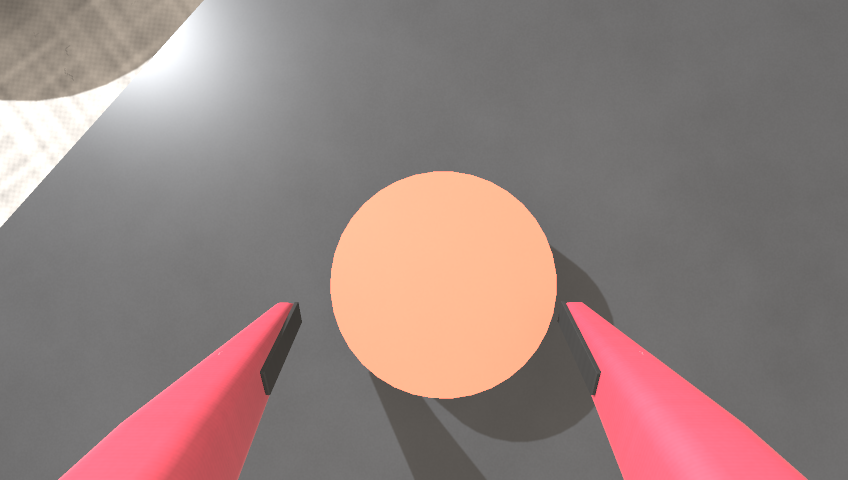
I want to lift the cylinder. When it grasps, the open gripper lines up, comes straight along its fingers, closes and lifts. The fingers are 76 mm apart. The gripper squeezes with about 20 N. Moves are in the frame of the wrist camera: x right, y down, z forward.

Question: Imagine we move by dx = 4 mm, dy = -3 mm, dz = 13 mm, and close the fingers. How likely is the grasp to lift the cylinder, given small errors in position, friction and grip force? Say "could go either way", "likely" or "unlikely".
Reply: likely
